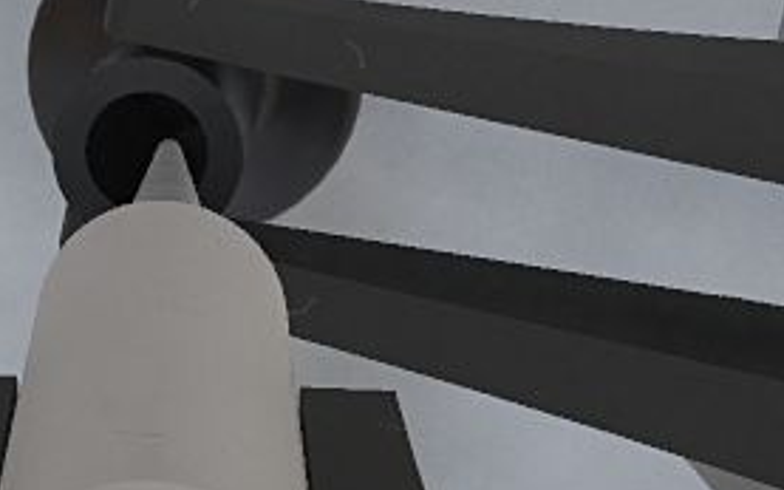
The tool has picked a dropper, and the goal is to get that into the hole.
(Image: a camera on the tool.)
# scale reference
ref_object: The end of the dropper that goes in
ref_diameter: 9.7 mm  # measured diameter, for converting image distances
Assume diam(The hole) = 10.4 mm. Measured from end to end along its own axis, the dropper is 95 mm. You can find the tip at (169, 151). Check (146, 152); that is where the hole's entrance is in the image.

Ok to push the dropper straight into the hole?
Not yet. Swing the dropper's rear end 3.9 deg to the left and 5.4 deg toward the top of the picture, pivoting on its tip. Shift the dropper 1.9 mm to the left. Then push it straight in.
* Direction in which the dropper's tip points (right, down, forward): [0.09, -0.16, 0.98]
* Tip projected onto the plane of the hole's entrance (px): (169, 150)
